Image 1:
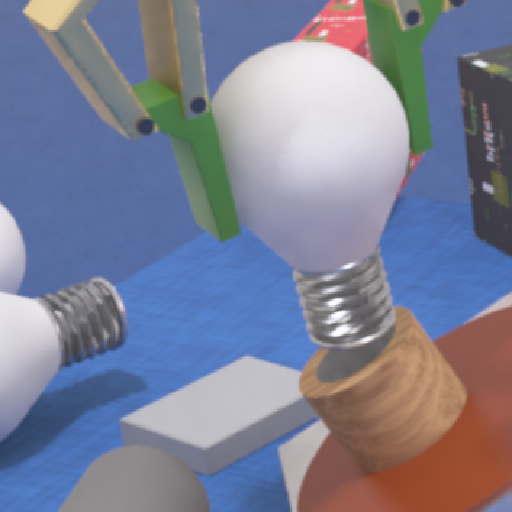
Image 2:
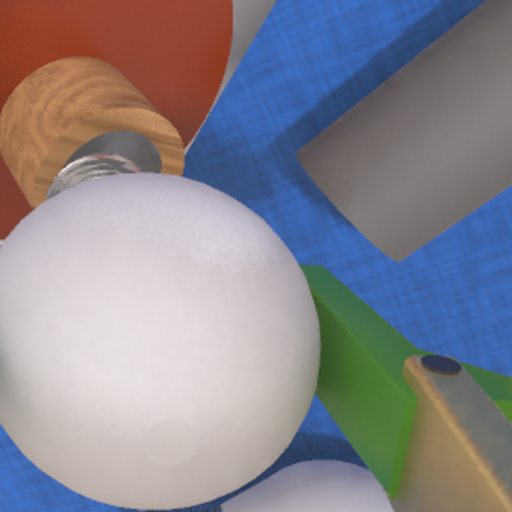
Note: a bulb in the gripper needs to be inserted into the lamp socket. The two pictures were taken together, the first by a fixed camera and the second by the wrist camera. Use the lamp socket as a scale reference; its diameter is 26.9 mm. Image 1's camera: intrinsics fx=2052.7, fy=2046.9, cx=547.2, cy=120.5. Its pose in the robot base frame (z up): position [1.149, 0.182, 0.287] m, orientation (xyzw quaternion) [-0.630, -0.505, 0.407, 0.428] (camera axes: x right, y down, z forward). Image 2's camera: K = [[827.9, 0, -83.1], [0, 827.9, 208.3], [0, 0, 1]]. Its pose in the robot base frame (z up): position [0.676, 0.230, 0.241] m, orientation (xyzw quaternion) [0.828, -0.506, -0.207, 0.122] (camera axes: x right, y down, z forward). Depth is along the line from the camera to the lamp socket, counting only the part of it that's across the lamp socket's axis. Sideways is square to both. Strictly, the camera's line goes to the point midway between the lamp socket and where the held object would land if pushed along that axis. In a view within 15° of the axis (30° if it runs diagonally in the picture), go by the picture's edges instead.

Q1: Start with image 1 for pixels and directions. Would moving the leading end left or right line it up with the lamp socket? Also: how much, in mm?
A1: left, 3.2 mm

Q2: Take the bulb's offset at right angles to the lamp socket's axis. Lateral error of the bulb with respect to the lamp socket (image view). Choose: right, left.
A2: Right

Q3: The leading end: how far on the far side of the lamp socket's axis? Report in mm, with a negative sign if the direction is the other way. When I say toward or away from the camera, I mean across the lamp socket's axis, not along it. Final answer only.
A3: +3.9

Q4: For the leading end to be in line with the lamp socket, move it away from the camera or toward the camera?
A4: toward

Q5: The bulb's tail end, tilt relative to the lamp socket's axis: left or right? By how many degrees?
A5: right, 19°
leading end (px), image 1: [353, 328]
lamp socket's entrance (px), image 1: [355, 350]
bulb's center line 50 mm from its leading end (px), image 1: [313, 173]
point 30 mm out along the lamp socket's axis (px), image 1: [297, 271]
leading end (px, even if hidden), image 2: [98, 201]
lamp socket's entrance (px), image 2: [109, 179]
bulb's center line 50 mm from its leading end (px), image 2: [130, 309]
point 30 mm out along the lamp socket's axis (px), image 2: [166, 254]
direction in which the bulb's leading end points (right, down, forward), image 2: [0.08, -0.40, 0.91]
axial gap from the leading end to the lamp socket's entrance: 4.2 mm
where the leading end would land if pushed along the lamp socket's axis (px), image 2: [92, 192]
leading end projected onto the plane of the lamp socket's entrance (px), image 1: [361, 339]
